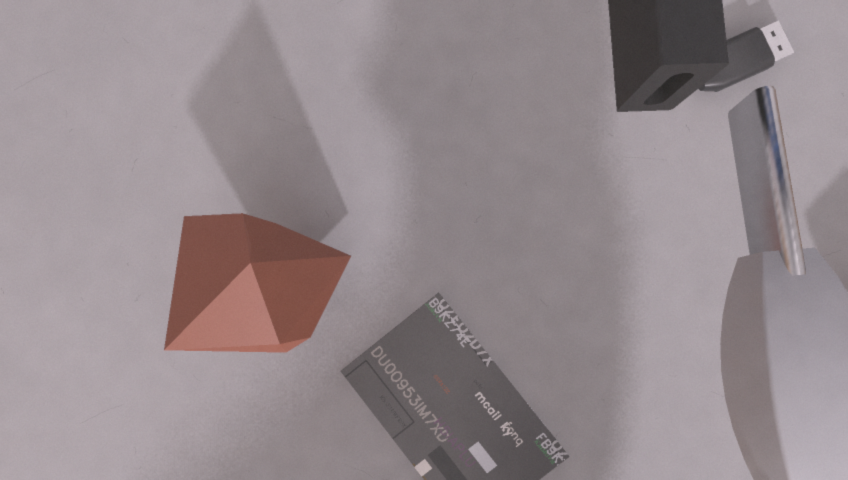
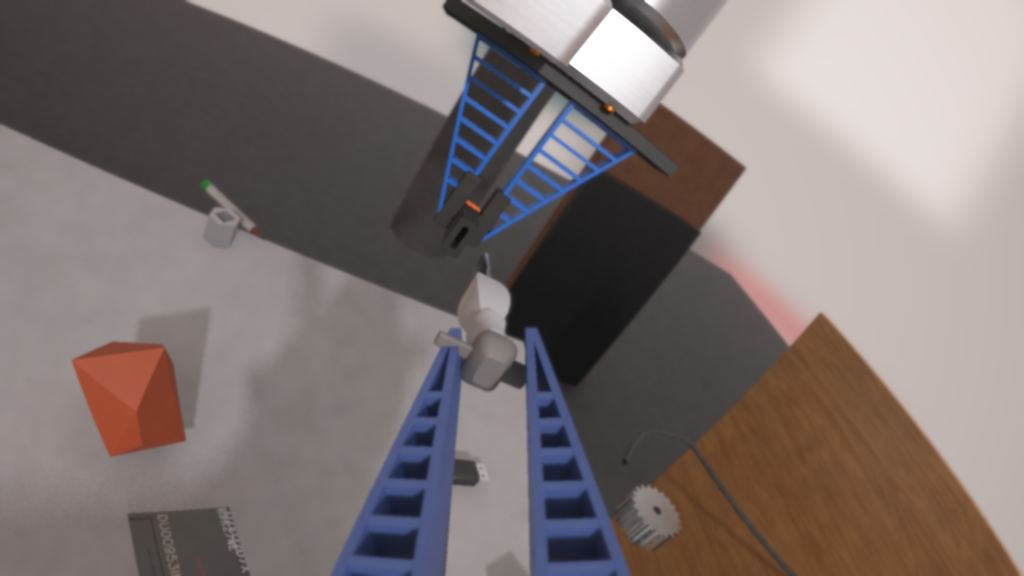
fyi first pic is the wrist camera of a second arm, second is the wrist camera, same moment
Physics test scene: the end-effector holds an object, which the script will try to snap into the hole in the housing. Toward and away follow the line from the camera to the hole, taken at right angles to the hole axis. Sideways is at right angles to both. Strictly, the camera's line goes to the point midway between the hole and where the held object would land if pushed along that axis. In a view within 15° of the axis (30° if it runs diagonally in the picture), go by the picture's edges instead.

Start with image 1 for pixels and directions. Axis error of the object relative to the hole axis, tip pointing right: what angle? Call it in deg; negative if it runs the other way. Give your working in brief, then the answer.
Tip at [749, 100]
30 mm back along its center line: [789, 343]
If it were straight, that would be at [775, 343]
The difference has a component of 13.7 px right
At about 9.88 px/mm, that's 13.7 / 9.88 = 1.4 mm
Its back end leans asin(1.4 / 30) = 3° that way, so its tip points left
Final answer: -3
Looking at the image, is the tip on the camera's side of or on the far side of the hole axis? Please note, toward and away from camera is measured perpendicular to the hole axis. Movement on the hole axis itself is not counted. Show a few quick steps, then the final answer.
Image 1: tip at [749, 100], hole at [667, 90]
Image 2: tip at [480, 263], hole at [459, 237]
Let g be the gap along the axis, d the offset away from image 1's camera, and s the offset to the right in image 1
s ≈ 8.8 mm
In image 1 it looks 3.0 mm out along the axis: 0.95 g + 0.32 d - 0.02 s = 3.0
In image 2 it looks 8.1 mm out along the axis: 0.32 g + 0.95 d - 0.05 s = 8.1
Solving: g = 0.4 mm, d = 8.9 mm
Final answer: Far side
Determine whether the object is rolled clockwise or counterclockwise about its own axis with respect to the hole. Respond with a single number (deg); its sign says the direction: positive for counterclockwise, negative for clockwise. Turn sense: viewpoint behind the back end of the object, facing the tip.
+6
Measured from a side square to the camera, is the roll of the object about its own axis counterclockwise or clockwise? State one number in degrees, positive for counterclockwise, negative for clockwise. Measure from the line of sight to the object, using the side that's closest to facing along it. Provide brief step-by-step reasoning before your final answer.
Across its tip, its midline runs from [740, 101] to [758, 99]
Square to the camera, that would run from [740, 102] to [759, 97]
So it's rolled about 26° clockwise
Final answer: -26
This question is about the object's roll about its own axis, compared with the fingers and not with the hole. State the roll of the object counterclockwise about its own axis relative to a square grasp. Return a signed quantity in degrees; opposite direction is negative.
-30
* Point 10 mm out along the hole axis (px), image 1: [674, 172]
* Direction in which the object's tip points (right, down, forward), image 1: [-0.08, -0.99, 0.14]
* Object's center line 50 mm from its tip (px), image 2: [485, 328]
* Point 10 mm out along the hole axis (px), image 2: [457, 246]
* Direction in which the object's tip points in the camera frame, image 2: [-0.08, -0.41, 0.91]
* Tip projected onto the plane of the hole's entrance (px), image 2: [480, 263]
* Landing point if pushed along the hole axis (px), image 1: [749, 98]
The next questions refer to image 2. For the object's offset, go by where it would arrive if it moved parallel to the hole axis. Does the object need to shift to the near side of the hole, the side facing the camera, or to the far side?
near
